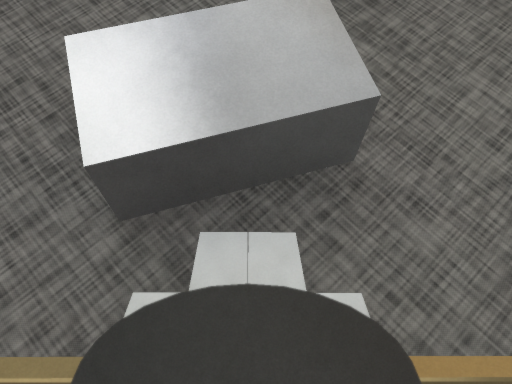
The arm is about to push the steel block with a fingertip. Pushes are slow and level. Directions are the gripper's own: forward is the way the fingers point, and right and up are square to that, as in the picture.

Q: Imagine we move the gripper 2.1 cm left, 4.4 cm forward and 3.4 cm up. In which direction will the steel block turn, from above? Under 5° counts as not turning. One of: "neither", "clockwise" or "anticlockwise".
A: clockwise
